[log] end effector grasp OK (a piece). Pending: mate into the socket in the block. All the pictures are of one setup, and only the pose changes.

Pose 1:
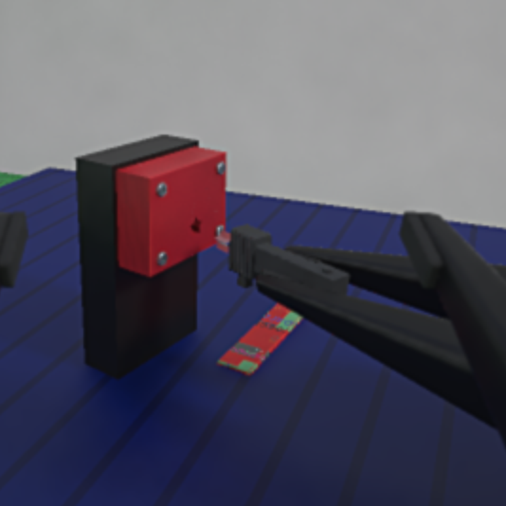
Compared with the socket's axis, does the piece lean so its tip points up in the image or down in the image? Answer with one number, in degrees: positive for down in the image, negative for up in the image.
-7
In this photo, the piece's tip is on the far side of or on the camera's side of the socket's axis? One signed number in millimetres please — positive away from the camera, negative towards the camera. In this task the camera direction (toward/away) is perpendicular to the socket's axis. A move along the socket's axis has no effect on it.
3.5
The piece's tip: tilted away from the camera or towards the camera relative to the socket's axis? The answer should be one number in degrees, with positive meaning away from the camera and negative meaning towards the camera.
11
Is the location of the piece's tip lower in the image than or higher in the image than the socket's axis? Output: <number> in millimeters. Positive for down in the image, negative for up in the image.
2.1
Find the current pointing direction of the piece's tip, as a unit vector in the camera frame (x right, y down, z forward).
[-0.61, -0.24, 0.75]

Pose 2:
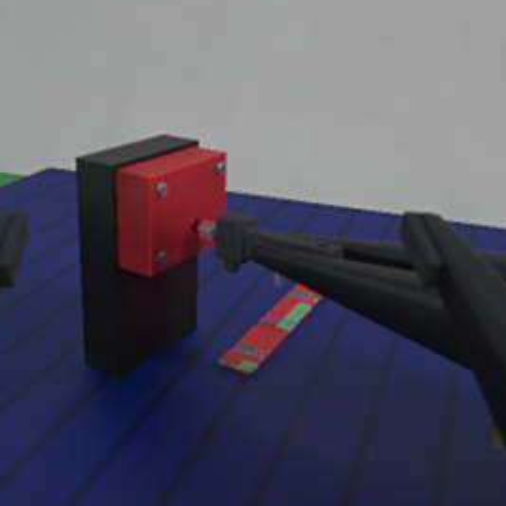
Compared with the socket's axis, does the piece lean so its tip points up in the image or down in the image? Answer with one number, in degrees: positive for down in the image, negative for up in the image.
0
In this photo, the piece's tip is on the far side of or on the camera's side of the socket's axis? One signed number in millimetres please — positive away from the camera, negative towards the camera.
0.0
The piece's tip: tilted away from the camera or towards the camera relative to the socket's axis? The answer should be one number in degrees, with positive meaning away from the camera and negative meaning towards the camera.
0
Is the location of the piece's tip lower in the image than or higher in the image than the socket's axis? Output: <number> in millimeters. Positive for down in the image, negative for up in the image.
0.0
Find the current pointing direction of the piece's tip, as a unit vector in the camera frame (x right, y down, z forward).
[-0.77, -0.17, 0.61]

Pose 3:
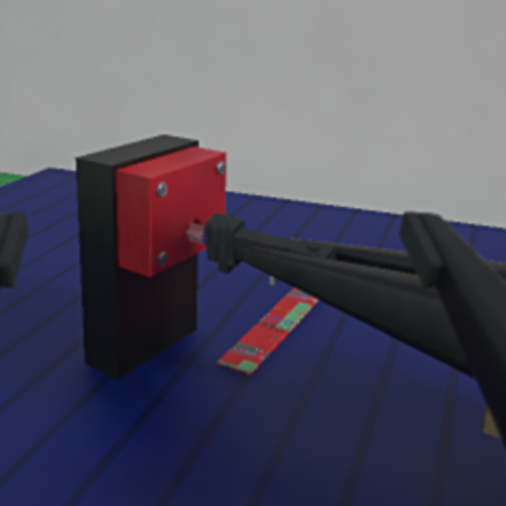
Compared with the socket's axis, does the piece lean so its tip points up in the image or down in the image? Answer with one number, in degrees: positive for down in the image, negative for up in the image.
1
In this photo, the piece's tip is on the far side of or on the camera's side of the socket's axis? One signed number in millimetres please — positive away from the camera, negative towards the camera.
-4.7
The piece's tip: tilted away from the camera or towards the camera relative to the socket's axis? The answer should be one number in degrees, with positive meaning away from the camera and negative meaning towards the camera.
-3
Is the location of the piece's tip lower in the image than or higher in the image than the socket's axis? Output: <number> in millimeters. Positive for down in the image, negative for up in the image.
2.2
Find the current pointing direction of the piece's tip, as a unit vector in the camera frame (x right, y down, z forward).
[-0.80, -0.16, 0.57]

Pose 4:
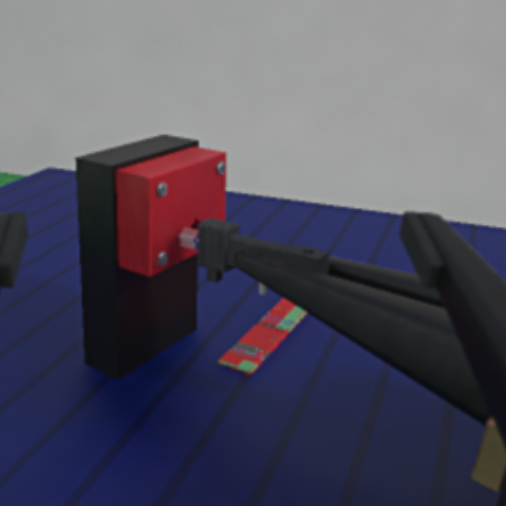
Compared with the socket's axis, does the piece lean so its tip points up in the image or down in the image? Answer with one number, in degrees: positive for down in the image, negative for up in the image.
2
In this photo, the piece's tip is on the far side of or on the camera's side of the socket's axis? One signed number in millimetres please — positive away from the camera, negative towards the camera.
-9.8
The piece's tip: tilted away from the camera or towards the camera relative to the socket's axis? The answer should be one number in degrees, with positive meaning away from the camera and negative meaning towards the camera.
-1
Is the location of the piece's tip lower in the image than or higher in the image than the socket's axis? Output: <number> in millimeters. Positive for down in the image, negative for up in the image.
4.9
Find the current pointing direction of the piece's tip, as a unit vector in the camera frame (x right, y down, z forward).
[-0.79, -0.15, 0.60]

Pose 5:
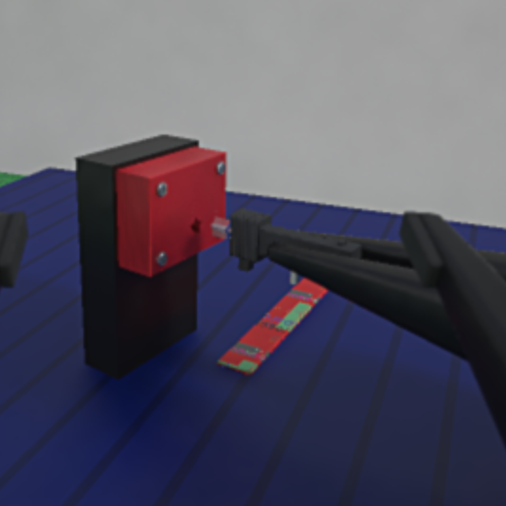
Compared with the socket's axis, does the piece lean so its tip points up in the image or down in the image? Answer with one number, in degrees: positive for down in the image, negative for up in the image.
0
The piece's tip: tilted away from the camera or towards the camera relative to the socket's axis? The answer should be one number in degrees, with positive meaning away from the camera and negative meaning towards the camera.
-1
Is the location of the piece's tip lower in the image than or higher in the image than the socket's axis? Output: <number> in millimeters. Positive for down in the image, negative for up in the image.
-2.1
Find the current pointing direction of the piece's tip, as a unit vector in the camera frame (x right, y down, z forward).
[-0.78, -0.18, 0.60]

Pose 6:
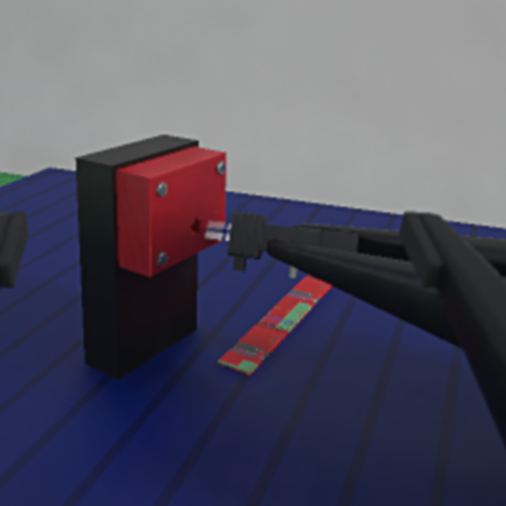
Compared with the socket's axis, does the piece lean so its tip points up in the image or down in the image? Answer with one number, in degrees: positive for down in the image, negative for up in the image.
8
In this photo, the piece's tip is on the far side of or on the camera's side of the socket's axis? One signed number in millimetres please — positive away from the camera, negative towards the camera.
3.3
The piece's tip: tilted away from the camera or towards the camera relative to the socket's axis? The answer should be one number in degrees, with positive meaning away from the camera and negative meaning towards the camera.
-18
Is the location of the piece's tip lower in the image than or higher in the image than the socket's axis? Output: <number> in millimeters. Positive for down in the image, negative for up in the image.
0.2
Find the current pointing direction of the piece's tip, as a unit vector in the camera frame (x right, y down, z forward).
[-0.94, -0.10, 0.32]

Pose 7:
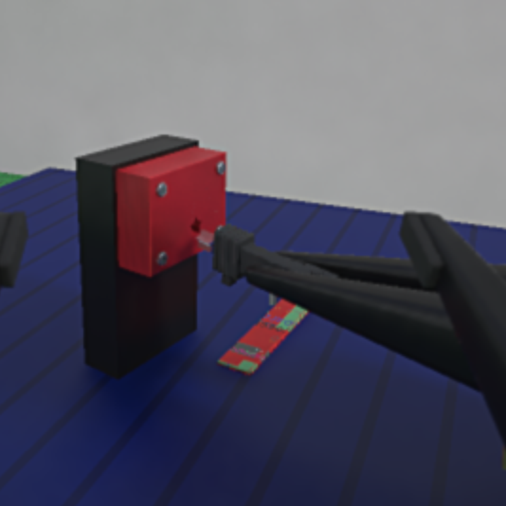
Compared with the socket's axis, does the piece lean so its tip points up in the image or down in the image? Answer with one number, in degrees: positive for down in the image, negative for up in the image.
-7
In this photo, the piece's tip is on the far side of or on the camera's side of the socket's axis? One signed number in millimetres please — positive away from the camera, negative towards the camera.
-1.0
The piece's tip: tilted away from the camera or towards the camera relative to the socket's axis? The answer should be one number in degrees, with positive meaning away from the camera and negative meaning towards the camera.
2
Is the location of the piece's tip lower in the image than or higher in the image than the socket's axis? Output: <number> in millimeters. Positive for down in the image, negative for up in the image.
3.7
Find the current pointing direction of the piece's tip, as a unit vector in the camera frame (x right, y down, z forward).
[-0.72, -0.28, 0.64]

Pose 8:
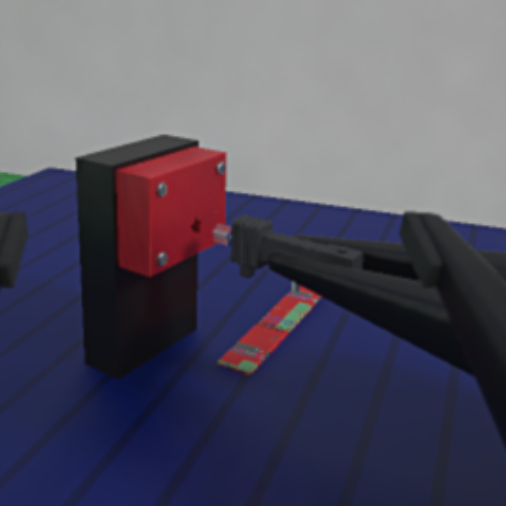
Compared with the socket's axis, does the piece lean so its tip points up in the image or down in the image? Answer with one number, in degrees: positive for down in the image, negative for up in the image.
0
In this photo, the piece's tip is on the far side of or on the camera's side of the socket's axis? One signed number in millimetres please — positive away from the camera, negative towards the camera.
0.0
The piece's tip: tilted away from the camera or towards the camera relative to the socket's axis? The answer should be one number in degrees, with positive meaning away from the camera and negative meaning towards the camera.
0
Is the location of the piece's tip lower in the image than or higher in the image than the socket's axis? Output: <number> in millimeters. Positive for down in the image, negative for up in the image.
0.0
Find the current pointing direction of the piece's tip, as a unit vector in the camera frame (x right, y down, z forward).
[-0.77, -0.18, 0.61]
